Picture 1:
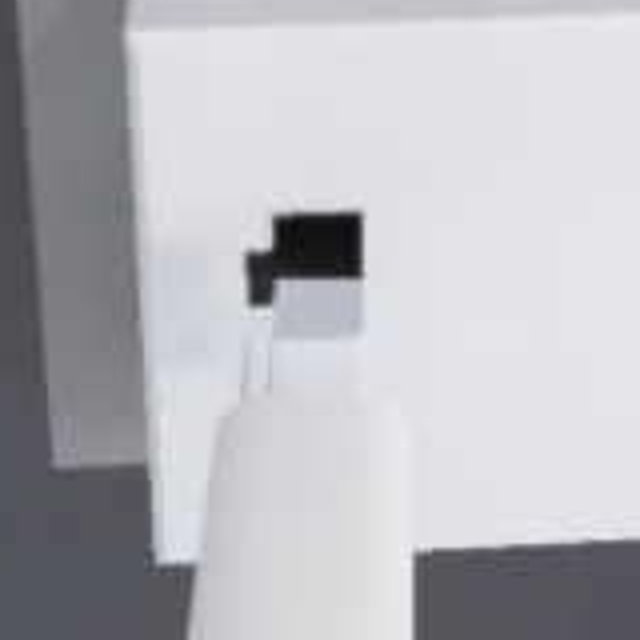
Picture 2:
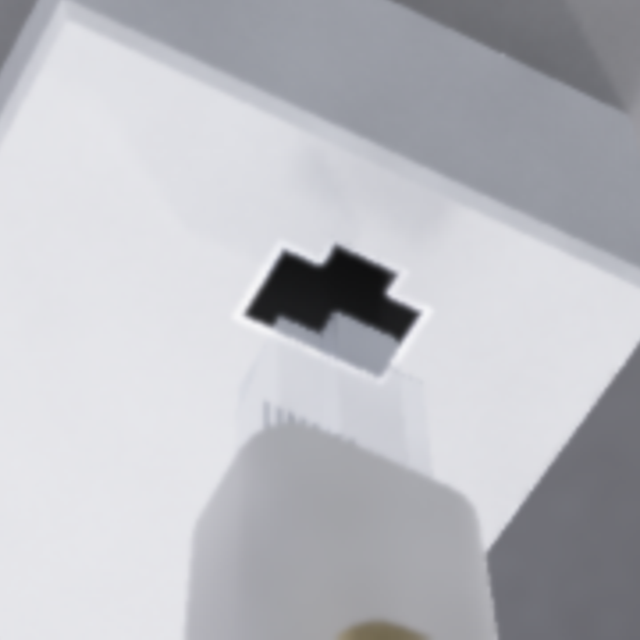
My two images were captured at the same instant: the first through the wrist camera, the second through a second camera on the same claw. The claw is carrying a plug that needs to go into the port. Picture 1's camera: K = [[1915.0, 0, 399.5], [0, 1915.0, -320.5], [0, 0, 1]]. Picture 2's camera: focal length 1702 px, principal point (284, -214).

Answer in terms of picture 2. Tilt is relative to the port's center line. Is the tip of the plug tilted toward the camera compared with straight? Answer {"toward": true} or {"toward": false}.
{"toward": false}

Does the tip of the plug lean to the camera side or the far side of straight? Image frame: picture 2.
It leans to the far side, by 3°.

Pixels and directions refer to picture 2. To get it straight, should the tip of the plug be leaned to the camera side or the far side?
Lean it 3° to the camera side.

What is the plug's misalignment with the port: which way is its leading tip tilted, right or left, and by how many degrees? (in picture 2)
Left, 2 degrees
